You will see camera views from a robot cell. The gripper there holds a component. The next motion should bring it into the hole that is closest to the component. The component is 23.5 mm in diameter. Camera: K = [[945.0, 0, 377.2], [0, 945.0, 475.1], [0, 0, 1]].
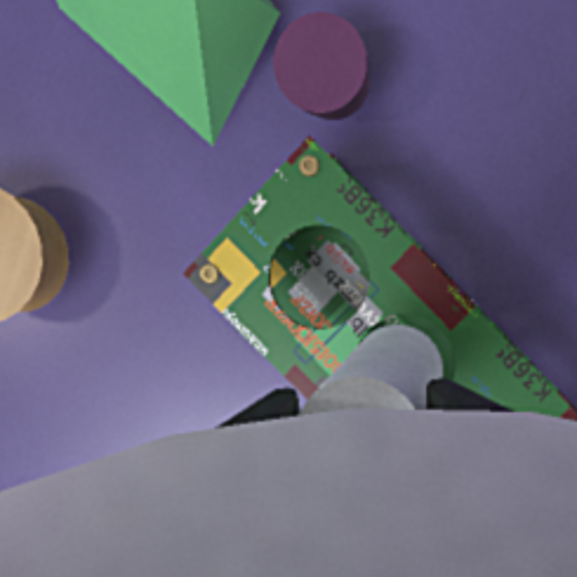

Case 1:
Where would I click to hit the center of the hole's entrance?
(404, 365)

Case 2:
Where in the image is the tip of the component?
(397, 369)

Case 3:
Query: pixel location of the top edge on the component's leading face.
(397, 329)

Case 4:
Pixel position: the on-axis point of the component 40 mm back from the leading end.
(381, 399)

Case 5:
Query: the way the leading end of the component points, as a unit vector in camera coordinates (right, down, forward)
[0.11, -0.27, 0.96]

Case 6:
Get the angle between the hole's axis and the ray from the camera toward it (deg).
7 degrees

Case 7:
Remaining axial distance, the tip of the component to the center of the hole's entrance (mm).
Unclear when looking along the axis: about 0 to 21 mm. A look from the side would help.

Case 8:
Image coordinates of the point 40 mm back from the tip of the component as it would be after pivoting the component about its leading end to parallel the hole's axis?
(382, 387)

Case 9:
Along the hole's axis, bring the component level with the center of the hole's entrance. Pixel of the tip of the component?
(400, 366)

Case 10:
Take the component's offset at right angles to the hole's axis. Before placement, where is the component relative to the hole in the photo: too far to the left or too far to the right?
It's too far to the left.

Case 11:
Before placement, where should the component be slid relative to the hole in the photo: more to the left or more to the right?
It should be slid more to the right.

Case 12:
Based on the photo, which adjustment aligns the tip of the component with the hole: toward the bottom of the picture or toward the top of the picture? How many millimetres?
Up, 0.2 mm

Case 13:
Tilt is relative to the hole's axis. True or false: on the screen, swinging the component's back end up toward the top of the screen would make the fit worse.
False
